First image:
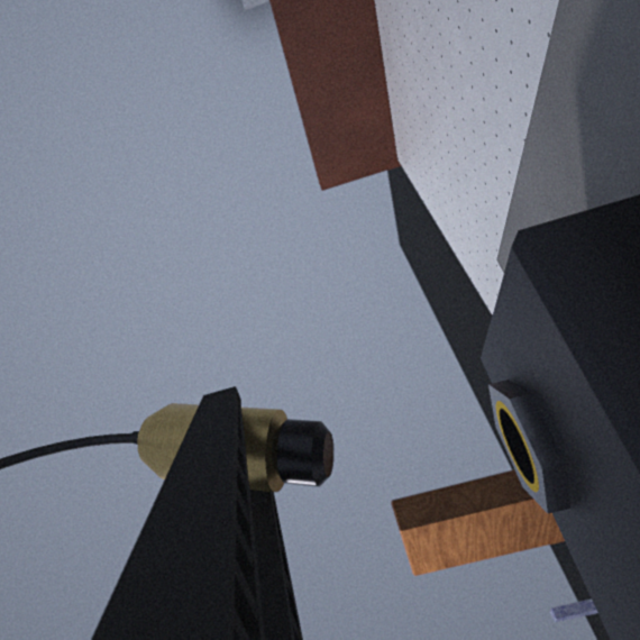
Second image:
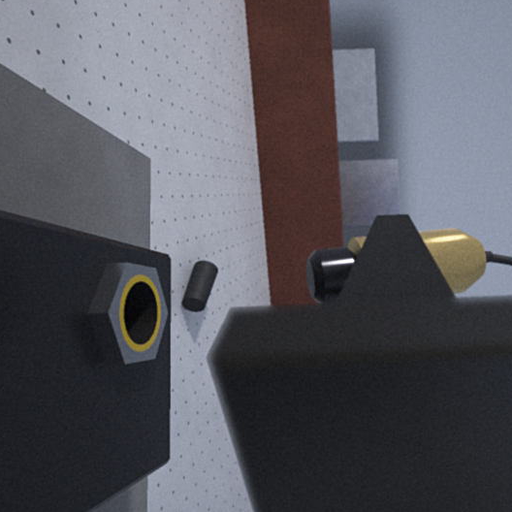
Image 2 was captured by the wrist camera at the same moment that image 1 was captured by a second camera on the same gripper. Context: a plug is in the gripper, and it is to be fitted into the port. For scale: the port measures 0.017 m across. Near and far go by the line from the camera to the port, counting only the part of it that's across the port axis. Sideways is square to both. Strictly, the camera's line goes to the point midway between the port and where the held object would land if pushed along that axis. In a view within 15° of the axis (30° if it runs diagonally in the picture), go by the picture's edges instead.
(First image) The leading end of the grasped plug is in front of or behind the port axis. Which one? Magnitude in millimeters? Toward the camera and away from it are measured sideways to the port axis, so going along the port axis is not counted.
9.9 mm behind
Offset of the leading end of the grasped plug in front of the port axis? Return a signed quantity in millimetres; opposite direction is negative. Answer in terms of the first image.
-9.9
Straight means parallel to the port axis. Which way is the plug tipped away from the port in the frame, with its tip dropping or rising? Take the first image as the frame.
dropping
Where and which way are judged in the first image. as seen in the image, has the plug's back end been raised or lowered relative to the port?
it's been raised.
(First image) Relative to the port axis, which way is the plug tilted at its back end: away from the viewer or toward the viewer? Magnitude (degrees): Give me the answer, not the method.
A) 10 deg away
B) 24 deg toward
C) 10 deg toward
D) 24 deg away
A
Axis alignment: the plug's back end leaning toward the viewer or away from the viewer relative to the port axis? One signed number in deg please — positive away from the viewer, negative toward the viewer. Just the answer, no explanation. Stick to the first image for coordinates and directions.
+10
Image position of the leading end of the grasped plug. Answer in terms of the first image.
(329, 454)
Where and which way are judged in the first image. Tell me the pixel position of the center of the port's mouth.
(516, 445)
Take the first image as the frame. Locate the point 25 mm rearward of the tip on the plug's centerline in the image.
(241, 446)
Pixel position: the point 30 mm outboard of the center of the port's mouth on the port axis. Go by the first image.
(390, 477)
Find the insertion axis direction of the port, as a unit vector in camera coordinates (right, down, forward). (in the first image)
[0.95, -0.30, -0.11]
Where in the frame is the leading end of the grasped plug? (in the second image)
(310, 278)
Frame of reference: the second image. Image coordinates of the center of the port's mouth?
(141, 312)
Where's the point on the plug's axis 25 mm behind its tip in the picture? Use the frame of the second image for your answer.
(390, 268)
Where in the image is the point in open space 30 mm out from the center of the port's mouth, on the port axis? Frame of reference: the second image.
(253, 308)
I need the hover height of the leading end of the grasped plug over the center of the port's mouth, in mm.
43.4
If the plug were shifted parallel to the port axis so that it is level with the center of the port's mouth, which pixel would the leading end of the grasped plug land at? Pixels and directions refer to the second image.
(160, 284)
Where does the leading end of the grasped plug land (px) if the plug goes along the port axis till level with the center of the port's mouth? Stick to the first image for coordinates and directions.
(492, 411)
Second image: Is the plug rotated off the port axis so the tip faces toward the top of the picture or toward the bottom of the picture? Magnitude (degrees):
5 deg down
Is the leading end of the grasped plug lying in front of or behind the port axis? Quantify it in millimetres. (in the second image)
10.6 mm behind
